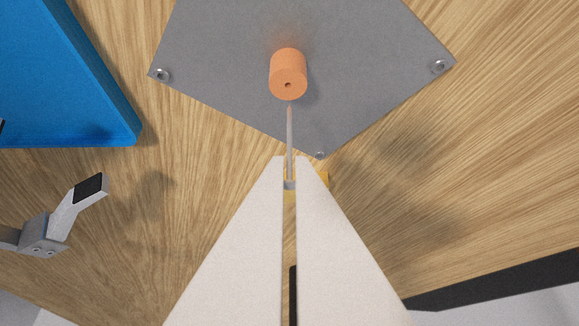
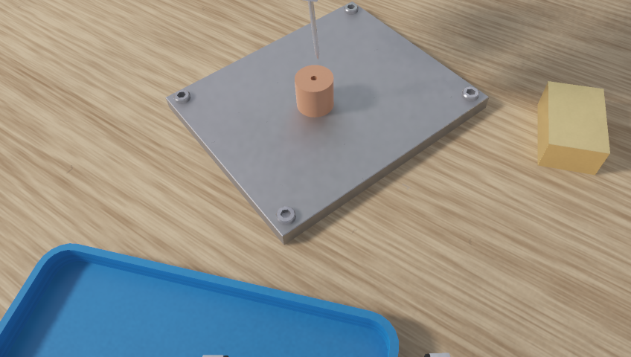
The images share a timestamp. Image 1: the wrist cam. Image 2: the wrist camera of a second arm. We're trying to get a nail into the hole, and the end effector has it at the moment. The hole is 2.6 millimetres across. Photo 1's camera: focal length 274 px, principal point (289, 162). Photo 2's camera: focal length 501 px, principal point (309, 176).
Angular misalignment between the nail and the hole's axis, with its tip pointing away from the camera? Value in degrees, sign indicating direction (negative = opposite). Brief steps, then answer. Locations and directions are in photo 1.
If it were straight, the nail would be seen about 41° from end-on
It's seen about 37° from end-on
Its rear end leans 41 - 37 = 4° nearer to the camera, so its tip points further from the camera
Final answer: 4

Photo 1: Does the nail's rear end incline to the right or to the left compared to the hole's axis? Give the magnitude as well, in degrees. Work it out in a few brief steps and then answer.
Tip at (289, 104)
30 mm back along its center line: (289, 164)
If it were straight, that would be at (289, 168)
The difference has a component of 0.1 px to the right
At about 3.19 px/mm, that's 0.1 / 3.19 = 0.0 mm
Its rear end leans asin(0.0 / 30) = 0° that way
Final answer: 0 deg

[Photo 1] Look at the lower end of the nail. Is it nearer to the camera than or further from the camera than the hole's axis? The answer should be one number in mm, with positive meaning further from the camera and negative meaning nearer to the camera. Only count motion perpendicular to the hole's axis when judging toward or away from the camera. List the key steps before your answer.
Photo 1: tip at (289, 104), hole at (288, 85)
Photo 2: tip at (318, 59), hole at (314, 78)
Let g be the gap along the axis, d the offset away from photo 1's camera, and s the offset to the right in photo 1
s ≈ 0.6 mm
In photo 1 it looks 7.2 mm out along the axis: 0.61 g + 0.8 d = 7.2
In photo 2 it looks 6.9 mm out along the axis: 0.74 g - 0.21 d + 0.64 s = 6.9
Solving: g = 9.3 mm, d = 1.9 mm
Final answer: 1.9
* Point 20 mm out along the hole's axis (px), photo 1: (287, 120)
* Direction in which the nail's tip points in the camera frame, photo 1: [0.00, -0.75, 0.66]
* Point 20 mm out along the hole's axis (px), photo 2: (311, 36)
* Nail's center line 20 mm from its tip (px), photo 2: (312, 13)
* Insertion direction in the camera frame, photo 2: [0.05, 0.59, 0.81]
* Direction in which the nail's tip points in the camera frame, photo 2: [0.12, 0.60, 0.79]
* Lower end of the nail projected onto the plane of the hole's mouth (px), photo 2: (318, 78)
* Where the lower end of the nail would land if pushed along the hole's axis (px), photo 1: (289, 89)
